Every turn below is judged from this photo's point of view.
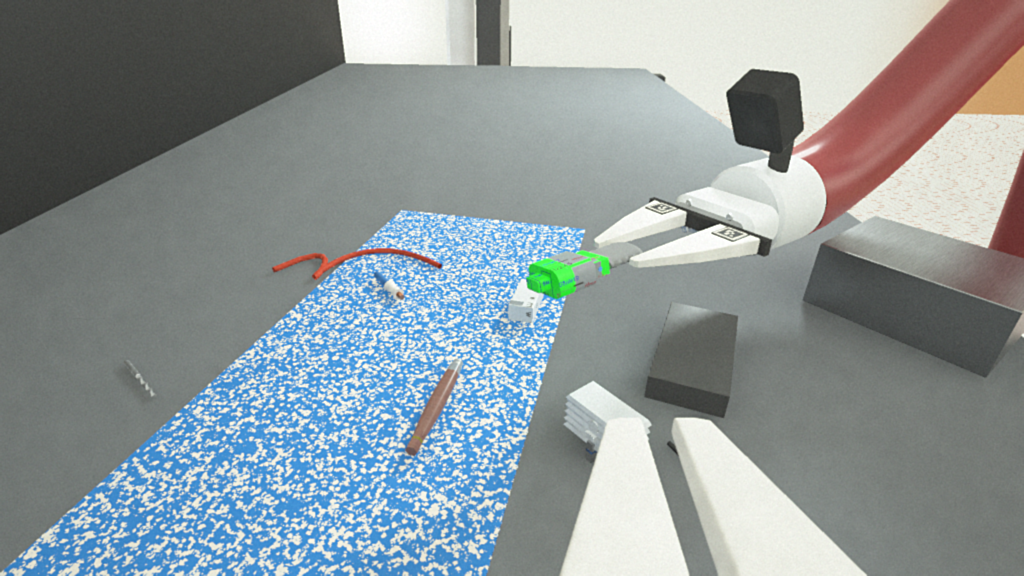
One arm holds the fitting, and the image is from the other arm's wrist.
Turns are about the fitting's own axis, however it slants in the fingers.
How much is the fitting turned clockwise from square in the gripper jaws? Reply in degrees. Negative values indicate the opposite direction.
-10

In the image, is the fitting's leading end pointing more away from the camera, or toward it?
toward
